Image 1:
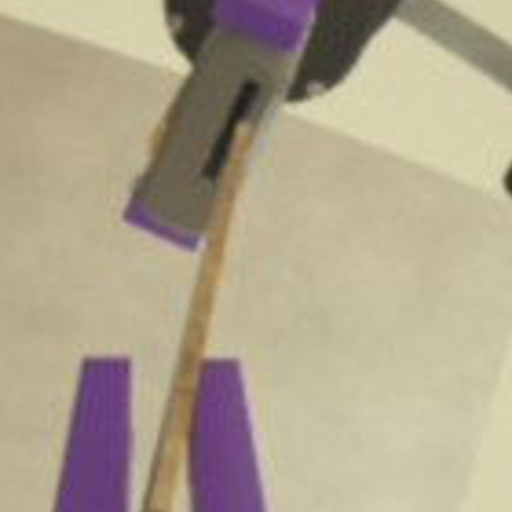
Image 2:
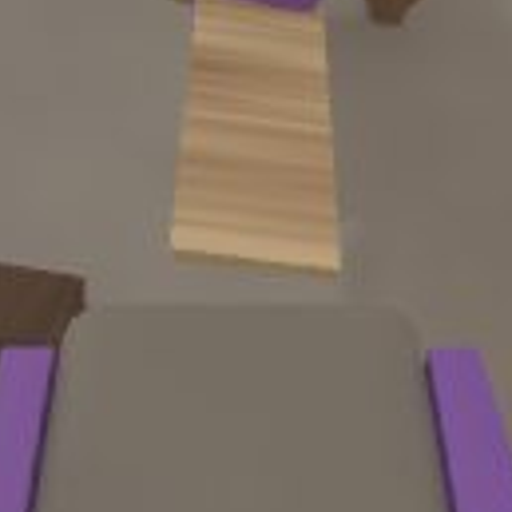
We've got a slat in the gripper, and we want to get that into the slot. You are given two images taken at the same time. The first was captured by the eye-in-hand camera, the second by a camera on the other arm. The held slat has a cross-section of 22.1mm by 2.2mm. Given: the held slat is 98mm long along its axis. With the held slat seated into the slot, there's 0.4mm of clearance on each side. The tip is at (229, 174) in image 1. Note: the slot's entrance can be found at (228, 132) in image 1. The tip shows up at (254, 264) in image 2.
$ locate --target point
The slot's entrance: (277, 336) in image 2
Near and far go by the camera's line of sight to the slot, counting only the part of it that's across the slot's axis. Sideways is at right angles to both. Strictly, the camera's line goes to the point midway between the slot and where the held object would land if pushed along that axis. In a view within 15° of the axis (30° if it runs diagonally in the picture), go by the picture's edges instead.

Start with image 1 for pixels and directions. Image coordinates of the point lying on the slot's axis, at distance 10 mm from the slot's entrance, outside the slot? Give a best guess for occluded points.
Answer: (218, 154)
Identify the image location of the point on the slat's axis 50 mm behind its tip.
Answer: (194, 329)
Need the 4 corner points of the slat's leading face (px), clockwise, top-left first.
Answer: (239, 121), (251, 124), (220, 225), (209, 222)
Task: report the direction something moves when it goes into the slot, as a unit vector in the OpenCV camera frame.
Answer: [0.18, -0.61, 0.77]
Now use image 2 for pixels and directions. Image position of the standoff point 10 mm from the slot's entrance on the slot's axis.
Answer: (275, 286)
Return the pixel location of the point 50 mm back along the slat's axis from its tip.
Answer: (258, 63)
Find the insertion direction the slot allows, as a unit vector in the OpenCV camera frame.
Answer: [0.04, 0.70, -0.72]
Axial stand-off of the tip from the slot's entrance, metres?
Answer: 0.010 m
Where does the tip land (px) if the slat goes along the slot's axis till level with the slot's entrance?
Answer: (255, 314)
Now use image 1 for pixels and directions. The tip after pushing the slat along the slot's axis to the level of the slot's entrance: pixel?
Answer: (239, 151)
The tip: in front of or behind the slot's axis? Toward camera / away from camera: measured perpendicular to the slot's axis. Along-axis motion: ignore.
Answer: Behind
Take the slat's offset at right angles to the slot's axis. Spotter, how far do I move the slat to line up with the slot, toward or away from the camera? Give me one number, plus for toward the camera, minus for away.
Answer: +3 mm
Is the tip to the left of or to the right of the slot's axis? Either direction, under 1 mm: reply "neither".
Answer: Right
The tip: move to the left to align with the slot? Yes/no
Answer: Yes
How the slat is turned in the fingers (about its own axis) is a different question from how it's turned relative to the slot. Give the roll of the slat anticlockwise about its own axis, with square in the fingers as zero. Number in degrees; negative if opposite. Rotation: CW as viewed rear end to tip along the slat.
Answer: -12
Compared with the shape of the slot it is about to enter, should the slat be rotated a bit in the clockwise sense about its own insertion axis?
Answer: Yes
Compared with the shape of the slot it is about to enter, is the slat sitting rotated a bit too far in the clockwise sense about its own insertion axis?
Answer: No
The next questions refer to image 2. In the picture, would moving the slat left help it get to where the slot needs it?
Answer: No
